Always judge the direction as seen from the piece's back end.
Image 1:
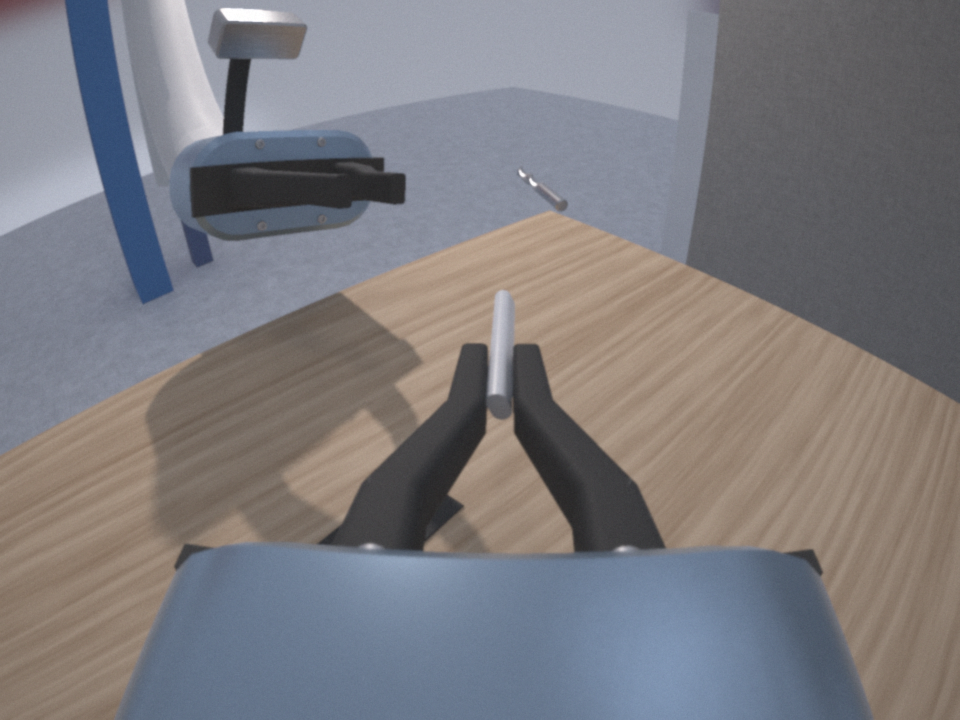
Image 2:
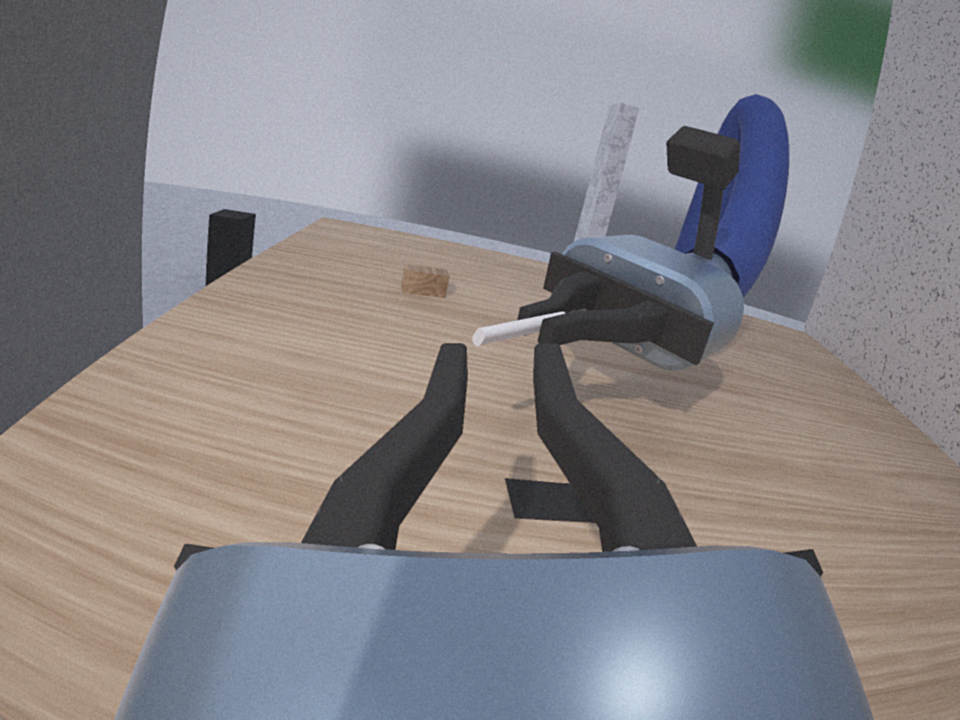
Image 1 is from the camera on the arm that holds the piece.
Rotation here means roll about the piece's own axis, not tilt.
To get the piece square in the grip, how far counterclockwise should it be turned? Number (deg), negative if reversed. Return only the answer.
-24
